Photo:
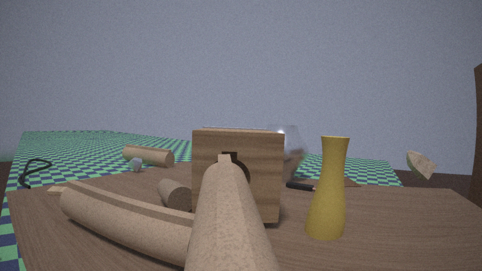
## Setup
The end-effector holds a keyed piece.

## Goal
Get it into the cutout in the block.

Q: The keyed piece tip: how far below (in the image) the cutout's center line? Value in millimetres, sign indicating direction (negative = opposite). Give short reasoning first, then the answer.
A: Tip at (224, 182), cutout at (228, 179)
Gap along the axis ≈ 20.7 mm
Pushed straight in, it lands at (225, 175)
Its miss has a component of 4.1 px up in the image
Scale that way ≈ 1.21 px/mm
Offset = 4.1 / 1.21 = 3.4 mm
=> -3.4

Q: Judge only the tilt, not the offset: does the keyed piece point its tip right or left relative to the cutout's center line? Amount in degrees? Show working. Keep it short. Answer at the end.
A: Tip at (224, 182)
50 mm back along its center line: (226, 217)
If it were straight, that would be at (220, 210)
The difference has a component of 6.0 px right
At about 2.09 px/mm, that's 6.0 / 2.09 = 2.9 mm
Its back end leans asin(2.9 / 50) = 3° that way, so its tip points left
=> left, 3 degrees

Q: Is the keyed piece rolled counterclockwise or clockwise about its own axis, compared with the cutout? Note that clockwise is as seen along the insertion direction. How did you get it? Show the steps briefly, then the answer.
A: Across its tip, its midline runs from (202, 182) to (245, 181)
Matched to the cutout, that would run from (202, 181) to (245, 182)
So it's rolled about 2° counterclockwise
=> counterclockwise

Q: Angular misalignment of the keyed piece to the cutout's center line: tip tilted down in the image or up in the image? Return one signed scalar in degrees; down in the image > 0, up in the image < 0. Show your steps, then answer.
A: Tip at (224, 182)
50 mm back along its center line: (226, 217)
If it were straight, that would be at (220, 210)
The difference has a component of 7.4 px down in the image
At about 1.87 px/mm, that's 7.4 / 1.87 = 4.0 mm
Its back end leans asin(4.0 / 50) = 5° that way, so its tip points up in the image
=> -5
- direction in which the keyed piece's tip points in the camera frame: [-0.10, -0.13, 0.99]
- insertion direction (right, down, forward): [-0.04, -0.06, 1.00]
